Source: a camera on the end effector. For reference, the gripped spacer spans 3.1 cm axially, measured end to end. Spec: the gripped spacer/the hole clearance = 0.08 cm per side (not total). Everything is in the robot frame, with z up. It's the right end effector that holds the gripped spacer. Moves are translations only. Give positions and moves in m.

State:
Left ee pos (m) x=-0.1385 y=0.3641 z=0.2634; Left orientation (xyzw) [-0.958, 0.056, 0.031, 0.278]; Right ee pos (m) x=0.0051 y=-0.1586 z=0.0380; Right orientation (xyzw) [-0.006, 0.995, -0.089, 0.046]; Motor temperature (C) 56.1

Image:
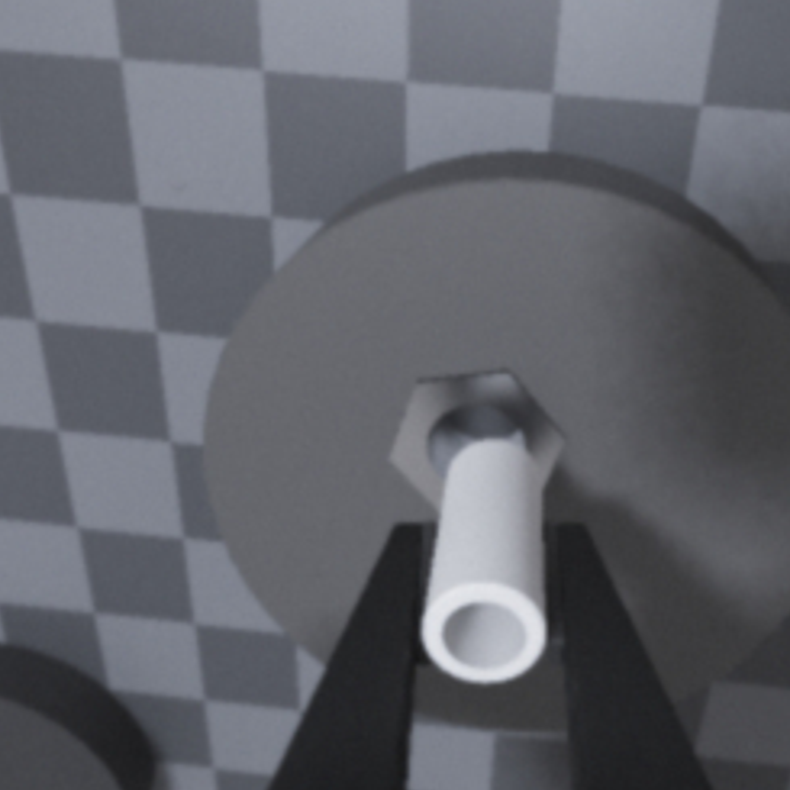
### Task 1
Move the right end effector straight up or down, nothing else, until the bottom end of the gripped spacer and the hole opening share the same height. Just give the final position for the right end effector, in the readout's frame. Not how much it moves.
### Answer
x=0.0051 y=-0.1586 z=0.0303
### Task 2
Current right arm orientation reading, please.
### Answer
[-0.006, 0.995, -0.089, 0.046]
